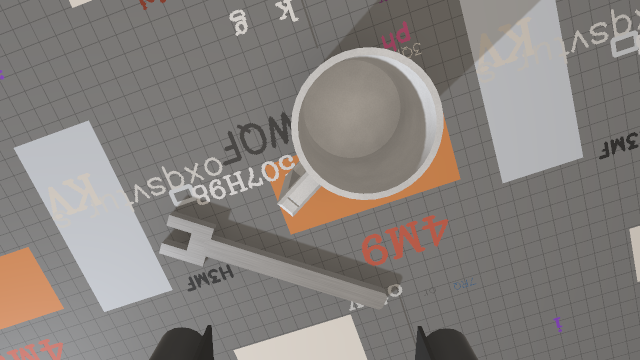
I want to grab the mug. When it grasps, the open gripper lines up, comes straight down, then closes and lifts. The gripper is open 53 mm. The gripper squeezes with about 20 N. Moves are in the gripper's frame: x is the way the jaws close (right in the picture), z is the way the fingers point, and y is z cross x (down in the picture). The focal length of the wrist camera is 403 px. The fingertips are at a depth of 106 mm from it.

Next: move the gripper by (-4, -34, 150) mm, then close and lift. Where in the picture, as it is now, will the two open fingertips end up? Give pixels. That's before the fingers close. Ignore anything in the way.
(265, 136) and (353, 137)

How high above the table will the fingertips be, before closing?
62 mm

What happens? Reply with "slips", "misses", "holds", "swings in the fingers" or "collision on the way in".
holds
